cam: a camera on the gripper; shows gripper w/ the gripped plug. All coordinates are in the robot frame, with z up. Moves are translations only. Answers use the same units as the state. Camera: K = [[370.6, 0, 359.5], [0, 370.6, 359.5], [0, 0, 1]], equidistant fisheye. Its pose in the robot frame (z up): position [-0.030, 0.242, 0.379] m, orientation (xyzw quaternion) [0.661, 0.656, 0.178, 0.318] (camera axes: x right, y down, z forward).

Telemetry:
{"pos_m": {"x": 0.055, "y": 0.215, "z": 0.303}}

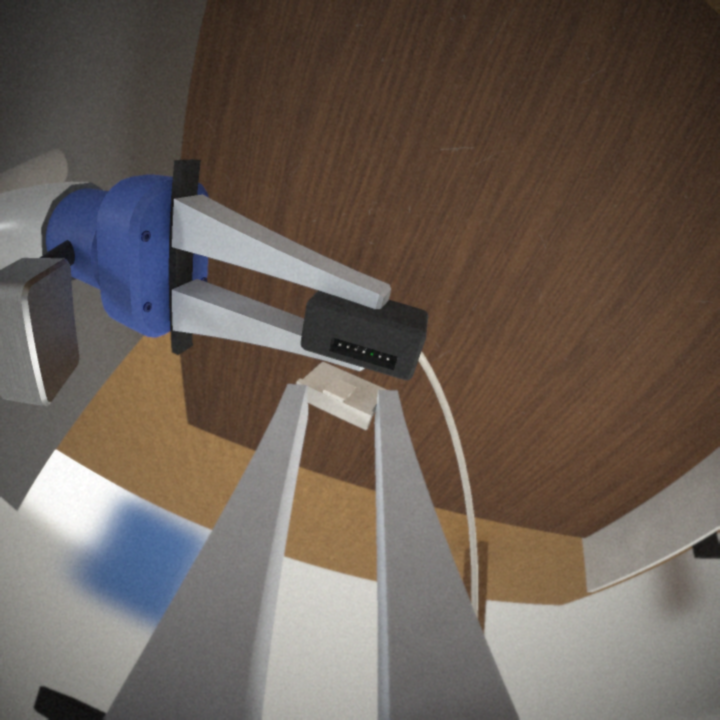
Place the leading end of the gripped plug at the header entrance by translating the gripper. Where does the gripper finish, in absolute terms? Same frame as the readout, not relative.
{"x": 0.052, "y": 0.217, "z": 0.292}
